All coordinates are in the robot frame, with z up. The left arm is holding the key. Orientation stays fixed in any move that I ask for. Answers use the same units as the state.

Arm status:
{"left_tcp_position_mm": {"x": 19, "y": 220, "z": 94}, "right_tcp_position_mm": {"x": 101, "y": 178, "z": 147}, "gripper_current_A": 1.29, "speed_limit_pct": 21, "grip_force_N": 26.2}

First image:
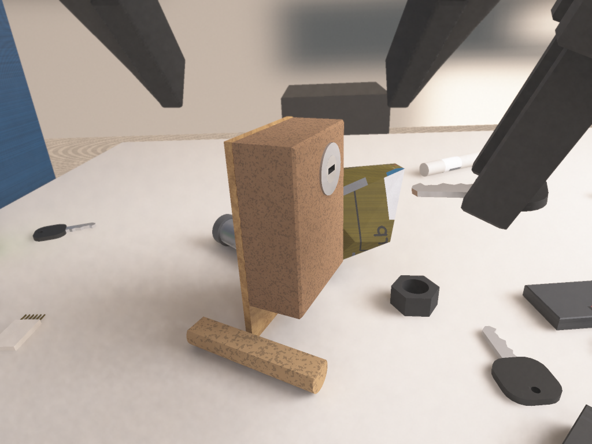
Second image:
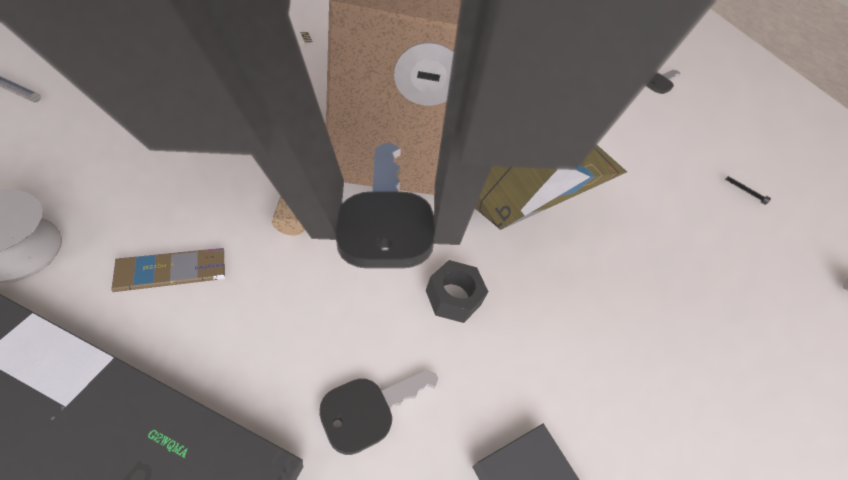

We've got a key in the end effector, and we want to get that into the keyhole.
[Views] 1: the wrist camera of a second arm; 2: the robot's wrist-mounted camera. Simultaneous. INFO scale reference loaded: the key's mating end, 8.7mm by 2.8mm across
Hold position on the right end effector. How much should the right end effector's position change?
{"x": 0, "y": 0, "z": 0}
